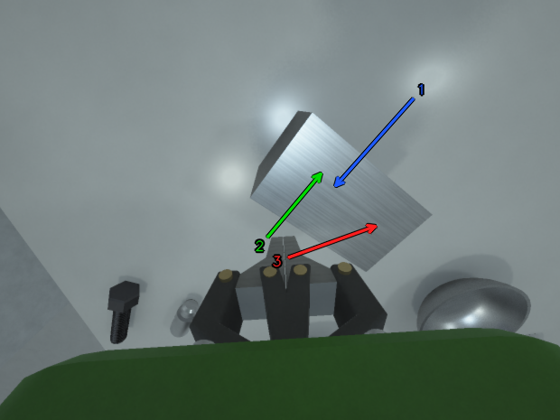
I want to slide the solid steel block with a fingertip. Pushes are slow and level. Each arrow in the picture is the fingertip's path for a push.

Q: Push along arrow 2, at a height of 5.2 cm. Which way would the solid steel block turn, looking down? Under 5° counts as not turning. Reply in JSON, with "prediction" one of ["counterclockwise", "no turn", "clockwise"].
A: {"prediction": "clockwise"}
